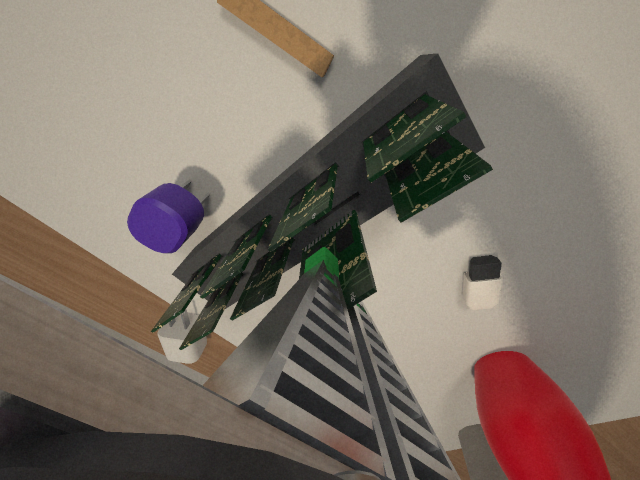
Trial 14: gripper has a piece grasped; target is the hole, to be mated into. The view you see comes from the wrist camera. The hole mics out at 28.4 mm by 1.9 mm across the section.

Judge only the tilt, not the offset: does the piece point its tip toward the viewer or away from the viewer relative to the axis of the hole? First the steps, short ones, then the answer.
If it were straight, the piece would be seen about 32° from end-on
It's seen about 28° from end-on
Its tail end leans 32 - 28 = 4° toward the viewer, so its tip points away from the viewer
So: away

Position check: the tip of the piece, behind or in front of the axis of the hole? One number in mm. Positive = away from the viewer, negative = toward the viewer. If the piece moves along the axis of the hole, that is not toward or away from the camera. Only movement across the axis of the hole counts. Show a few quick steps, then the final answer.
Tip at (328, 231), hole at (334, 209)
Gap along the axis ≈ 23.1 mm
Pushed straight in, it lands at (332, 206)
Its miss has a component of 3.2 px toward the viewer
Scale that way ≈ 1.84 px/mm
Offset = 3.2 / 1.84 = 1.7 mm
So: -1.7

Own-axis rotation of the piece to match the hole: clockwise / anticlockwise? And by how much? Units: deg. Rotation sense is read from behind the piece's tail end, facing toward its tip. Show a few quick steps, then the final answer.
Across its tip, its midline runs from (304, 249) to (355, 210)
Matched to the hole, that would run from (303, 249) to (356, 211)
So it's rolled about 2° anticlockwise
So: 2° clockwise

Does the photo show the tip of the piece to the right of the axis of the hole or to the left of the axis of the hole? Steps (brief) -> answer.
Tip at (328, 231), hole at (334, 209)
Gap along the axis ≈ 23.1 mm
Pushed straight in, it lands at (332, 206)
Its miss has a component of 3.3 px to the left
Scale that way ≈ 2.05 px/mm
Offset = 3.3 / 2.05 = 1.6 mm
So: left
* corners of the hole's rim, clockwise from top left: (311, 223), (357, 191), (360, 194), (314, 226)
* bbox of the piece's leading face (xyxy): [302, 209, 356, 251]
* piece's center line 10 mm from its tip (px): (328, 243)
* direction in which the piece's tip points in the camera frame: [0.01, -0.51, 0.86]
